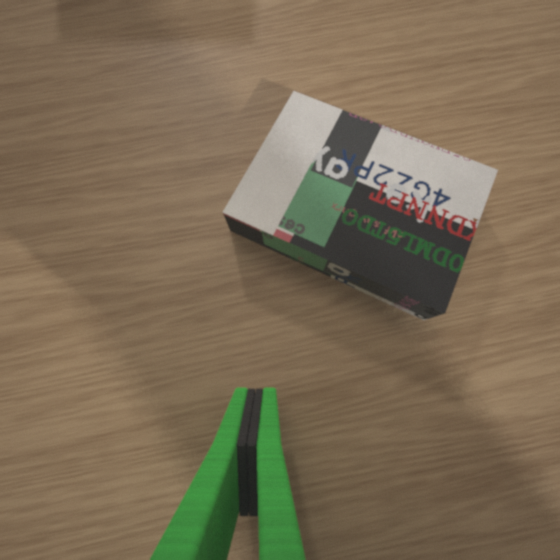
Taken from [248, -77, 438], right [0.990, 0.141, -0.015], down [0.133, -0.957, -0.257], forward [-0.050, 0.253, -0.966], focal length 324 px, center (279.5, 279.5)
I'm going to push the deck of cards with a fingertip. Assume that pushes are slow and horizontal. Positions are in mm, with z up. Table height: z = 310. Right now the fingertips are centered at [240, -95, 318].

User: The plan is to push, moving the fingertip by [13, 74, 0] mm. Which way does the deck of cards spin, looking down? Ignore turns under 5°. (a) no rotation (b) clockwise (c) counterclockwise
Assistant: b

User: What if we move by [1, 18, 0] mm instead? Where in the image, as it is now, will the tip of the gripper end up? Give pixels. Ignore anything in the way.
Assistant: [268, 364]

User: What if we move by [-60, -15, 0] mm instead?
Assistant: [78, 436]

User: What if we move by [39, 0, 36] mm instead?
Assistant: [409, 467]
